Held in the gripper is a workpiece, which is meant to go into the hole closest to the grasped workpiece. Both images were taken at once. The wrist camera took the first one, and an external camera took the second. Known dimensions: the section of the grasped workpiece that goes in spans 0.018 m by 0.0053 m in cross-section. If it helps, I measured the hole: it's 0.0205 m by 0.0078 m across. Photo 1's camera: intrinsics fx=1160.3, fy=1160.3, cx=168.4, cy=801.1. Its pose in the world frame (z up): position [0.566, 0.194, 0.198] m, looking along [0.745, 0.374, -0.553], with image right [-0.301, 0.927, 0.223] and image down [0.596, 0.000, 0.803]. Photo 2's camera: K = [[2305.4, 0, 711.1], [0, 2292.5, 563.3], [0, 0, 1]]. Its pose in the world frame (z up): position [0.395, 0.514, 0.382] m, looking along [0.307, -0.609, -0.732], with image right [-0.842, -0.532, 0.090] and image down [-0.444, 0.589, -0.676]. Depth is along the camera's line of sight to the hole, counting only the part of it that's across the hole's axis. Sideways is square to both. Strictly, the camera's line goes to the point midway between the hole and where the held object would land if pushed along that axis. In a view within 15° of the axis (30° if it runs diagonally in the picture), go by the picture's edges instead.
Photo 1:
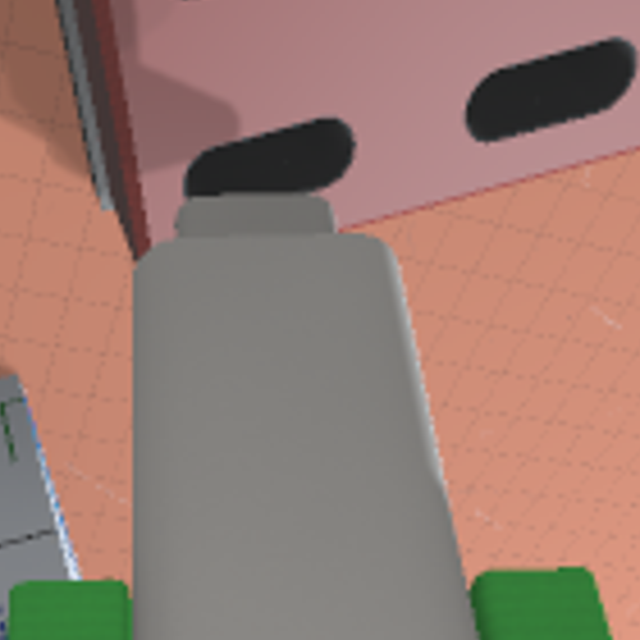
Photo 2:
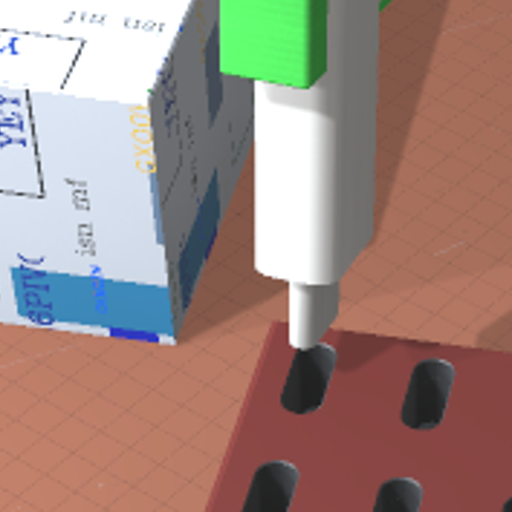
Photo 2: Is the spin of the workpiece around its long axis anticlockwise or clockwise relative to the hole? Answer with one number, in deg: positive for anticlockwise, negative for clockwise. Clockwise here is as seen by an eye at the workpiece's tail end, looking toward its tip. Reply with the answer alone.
-7

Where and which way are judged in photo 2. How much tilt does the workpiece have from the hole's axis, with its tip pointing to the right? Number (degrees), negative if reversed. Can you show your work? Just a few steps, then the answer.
Tip at (314, 328)
50 mm back along its center line: (317, 93)
If it were straight, that would be at (304, 122)
The difference has a component of 14.7 px to the right
At about 5.55 px/mm, that's 14.7 / 5.55 = 2.6 mm
Its tail end leans asin(2.6 / 50) = 3° that way, so its tip points to the left
Answer: -3

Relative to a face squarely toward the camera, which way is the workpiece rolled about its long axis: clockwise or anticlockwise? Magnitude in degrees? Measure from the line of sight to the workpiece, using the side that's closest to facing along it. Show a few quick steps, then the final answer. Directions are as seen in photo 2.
Across its tip, its midline runs from (302, 325) to (326, 330)
Square to the camera, that would run from (301, 327) to (327, 328)
So it's rolled about 20° clockwise
Answer: Clockwise, 20°

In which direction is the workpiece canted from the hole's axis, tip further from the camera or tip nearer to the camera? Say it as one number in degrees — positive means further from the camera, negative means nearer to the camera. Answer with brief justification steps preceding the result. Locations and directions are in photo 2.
Tip at (314, 328)
50 mm back along its center line: (317, 93)
If it were straight, that would be at (304, 122)
The difference has a component of 33.0 px further from the camera
At about 3.29 px/mm, that's 33.0 / 3.29 = 10.0 mm
Its tail end leans asin(10.0 / 50) = 12° that way, so its tip points nearer to the camera
Answer: -12

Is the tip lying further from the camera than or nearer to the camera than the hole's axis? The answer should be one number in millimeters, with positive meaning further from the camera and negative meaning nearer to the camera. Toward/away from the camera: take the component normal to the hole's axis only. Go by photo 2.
+4.1

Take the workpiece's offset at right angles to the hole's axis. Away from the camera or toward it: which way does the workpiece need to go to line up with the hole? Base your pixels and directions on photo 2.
toward

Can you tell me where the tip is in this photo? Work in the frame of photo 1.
(253, 216)

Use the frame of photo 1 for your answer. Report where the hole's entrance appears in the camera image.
(269, 168)

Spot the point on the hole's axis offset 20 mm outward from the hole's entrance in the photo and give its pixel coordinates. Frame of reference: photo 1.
(319, 261)

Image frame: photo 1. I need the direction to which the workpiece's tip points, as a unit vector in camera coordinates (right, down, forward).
[-0.02, -0.84, 0.54]

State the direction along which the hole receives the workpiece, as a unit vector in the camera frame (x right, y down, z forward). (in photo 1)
[-0.22, -0.80, 0.55]

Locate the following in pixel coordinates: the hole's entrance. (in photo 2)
(308, 377)

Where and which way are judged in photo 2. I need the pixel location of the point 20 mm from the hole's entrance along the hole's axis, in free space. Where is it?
(305, 301)

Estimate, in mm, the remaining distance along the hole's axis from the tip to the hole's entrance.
9.4 mm

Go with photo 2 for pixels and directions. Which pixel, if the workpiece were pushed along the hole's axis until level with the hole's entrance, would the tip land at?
(316, 363)

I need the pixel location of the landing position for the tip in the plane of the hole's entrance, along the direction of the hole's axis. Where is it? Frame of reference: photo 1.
(232, 174)
